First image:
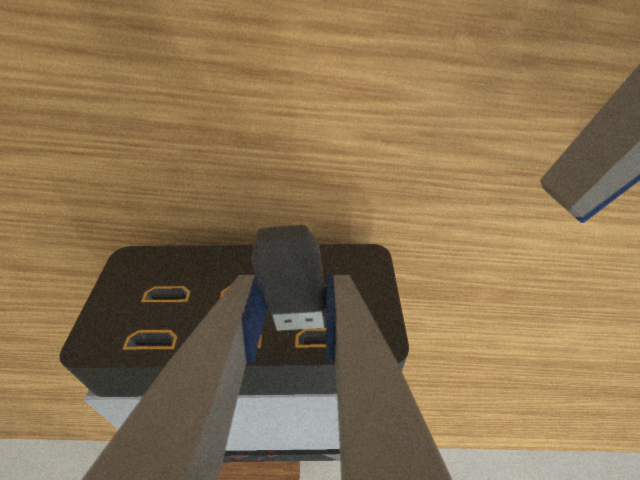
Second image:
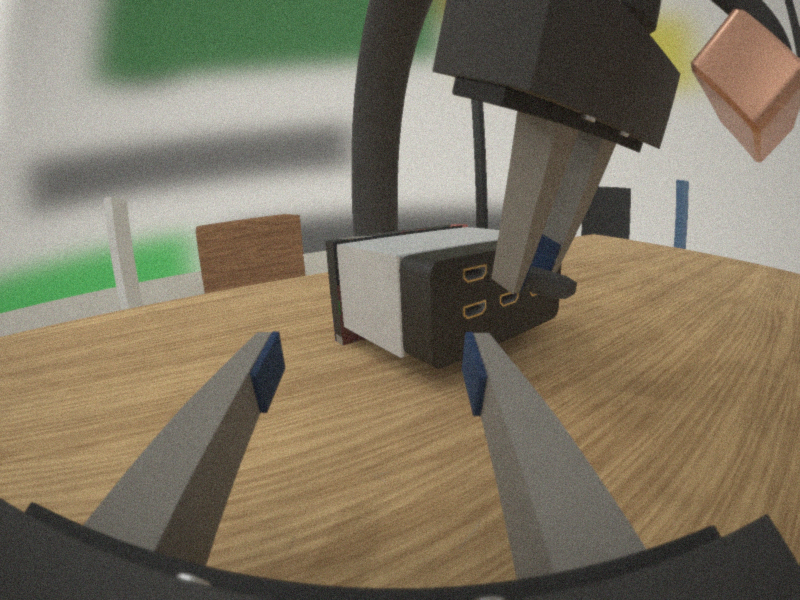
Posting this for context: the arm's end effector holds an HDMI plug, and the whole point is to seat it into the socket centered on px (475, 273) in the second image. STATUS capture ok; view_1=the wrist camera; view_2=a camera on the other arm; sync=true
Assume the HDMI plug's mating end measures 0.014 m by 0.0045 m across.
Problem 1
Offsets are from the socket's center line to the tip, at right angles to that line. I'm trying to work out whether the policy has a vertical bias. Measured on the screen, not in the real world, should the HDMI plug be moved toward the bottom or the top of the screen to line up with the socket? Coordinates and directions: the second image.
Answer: Bottom
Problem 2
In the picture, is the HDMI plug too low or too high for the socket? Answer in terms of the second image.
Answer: It's too high in the picture.
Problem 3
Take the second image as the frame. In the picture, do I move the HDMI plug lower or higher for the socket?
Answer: Move it lower in the picture.
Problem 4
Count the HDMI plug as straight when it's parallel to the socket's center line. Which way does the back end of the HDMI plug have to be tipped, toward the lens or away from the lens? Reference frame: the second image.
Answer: Toward the lens
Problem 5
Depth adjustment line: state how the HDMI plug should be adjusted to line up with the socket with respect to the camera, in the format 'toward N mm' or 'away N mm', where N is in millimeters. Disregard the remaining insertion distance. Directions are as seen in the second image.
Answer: toward 5.1 mm
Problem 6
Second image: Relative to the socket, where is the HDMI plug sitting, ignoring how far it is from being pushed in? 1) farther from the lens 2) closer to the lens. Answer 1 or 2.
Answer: 1
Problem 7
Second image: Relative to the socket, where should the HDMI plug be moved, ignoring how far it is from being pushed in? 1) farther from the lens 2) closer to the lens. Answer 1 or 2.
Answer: 2
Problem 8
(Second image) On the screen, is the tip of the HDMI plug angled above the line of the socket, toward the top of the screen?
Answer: Yes
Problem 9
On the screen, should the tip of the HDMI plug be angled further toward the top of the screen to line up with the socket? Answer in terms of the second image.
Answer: No
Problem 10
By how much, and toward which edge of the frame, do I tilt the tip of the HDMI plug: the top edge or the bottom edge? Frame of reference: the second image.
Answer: 4° toward the bottom edge
